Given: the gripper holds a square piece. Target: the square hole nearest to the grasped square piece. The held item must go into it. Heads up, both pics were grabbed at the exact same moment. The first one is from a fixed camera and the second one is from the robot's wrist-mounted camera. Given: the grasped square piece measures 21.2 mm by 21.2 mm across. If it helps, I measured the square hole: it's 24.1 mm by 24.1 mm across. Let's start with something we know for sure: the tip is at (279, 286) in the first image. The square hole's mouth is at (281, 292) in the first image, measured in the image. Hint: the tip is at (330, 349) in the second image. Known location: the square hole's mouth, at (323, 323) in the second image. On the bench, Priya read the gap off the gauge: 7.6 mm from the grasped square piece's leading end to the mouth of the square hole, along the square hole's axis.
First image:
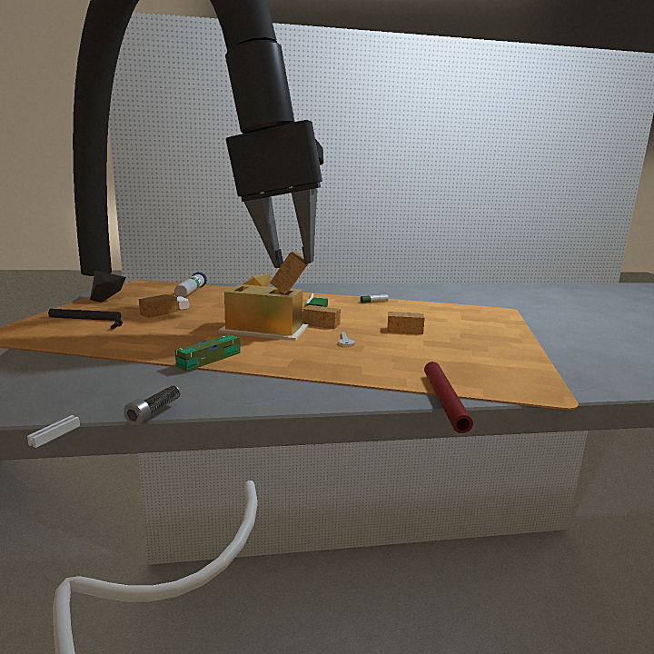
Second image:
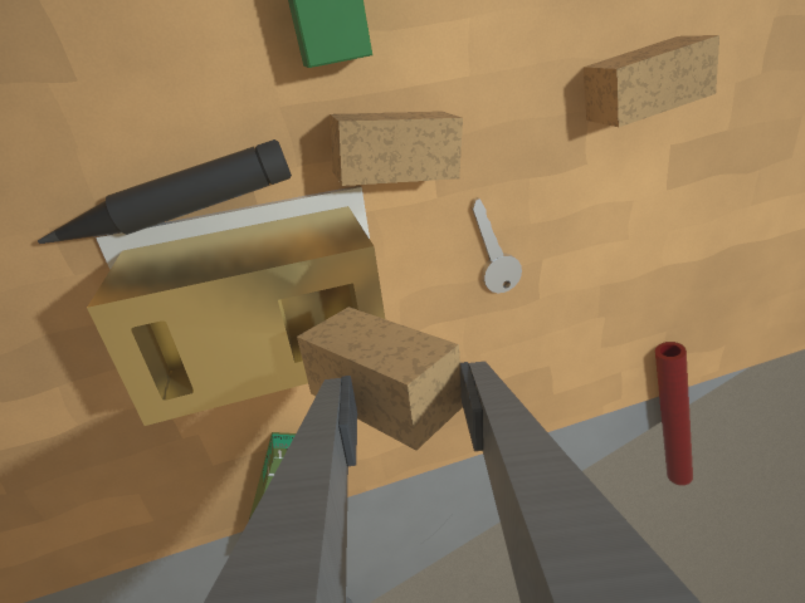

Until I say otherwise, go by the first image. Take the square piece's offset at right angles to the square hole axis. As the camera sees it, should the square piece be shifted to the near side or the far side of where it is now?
the far side
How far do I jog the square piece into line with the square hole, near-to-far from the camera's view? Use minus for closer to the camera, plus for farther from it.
+5 mm
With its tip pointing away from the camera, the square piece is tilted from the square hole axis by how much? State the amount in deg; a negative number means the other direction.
10
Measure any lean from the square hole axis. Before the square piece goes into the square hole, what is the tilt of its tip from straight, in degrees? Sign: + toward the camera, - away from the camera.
-10°
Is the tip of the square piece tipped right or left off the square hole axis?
Left
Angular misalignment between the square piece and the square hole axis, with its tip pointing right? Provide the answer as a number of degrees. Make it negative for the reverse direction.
-32
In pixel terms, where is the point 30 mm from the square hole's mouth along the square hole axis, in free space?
(281, 267)
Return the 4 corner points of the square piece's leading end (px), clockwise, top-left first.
(269, 282), (275, 279), (289, 290), (284, 293)
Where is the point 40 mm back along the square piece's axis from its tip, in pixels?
(298, 259)
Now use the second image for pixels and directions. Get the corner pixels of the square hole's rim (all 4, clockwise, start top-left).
(277, 300), (353, 283), (364, 345), (294, 363)
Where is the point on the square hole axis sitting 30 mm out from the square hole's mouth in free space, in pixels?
(337, 375)
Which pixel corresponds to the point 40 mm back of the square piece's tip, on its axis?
(427, 392)
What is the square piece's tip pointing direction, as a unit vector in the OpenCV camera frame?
[-0.75, -0.22, 0.63]
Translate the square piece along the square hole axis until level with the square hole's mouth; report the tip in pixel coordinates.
(326, 337)
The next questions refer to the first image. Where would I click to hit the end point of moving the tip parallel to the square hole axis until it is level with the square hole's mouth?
(279, 293)
